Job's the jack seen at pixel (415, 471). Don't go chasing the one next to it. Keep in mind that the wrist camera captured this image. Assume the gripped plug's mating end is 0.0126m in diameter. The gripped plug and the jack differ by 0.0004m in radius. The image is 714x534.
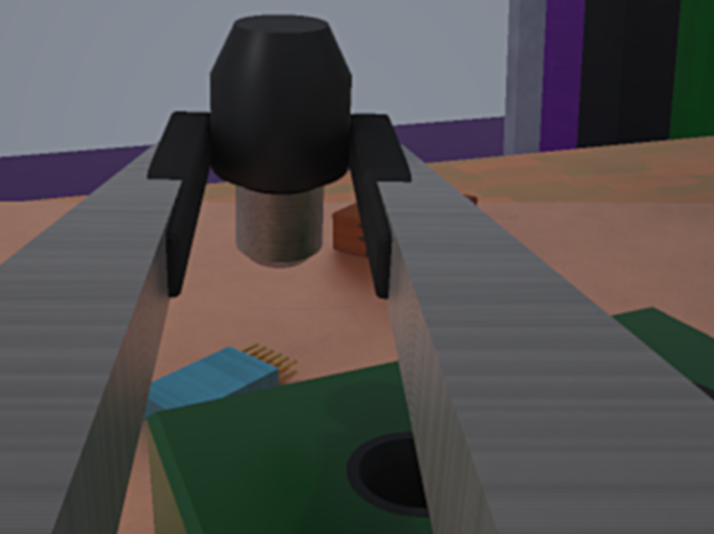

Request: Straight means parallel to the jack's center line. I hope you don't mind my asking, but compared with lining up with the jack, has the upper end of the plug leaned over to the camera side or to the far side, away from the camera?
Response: Camera side
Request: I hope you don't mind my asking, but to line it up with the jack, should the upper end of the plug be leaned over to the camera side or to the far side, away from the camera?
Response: Far side
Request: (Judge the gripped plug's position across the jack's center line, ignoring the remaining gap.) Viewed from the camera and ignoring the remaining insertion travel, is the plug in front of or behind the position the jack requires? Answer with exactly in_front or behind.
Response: behind
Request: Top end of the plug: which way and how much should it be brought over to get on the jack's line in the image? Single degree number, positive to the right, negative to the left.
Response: -2.7°
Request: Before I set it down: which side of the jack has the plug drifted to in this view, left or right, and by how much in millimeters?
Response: Left, 17.4 millimeters
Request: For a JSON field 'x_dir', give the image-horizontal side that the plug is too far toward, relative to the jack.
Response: left
